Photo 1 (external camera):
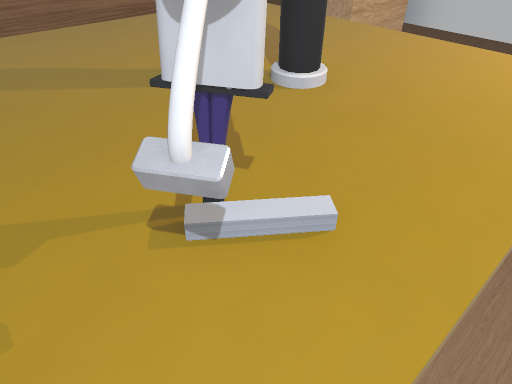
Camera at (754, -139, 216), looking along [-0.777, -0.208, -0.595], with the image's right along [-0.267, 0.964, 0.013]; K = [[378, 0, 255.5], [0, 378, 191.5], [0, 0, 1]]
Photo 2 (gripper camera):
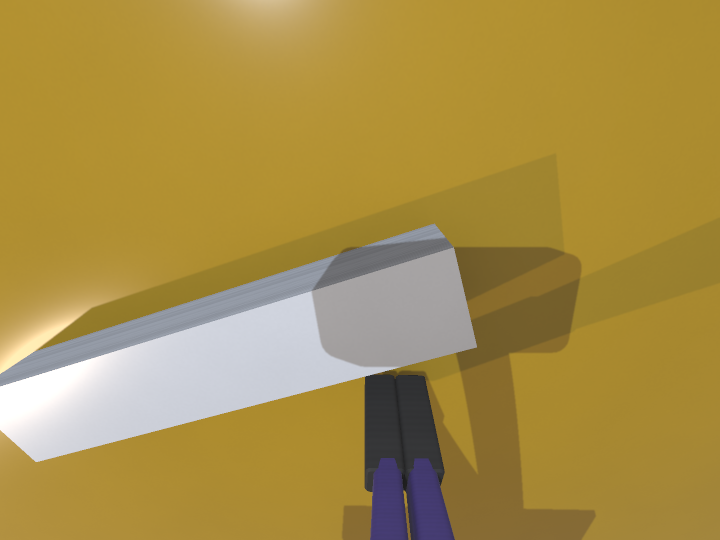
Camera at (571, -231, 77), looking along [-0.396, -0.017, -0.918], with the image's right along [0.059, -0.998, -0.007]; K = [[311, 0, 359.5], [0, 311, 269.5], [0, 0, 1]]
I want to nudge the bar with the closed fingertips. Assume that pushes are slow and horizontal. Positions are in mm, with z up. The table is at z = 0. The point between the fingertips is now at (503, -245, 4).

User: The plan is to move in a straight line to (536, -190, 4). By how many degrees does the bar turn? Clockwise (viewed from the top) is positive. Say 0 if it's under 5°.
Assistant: -32

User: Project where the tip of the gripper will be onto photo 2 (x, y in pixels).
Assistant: (193, 276)

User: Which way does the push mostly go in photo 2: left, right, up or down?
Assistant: left
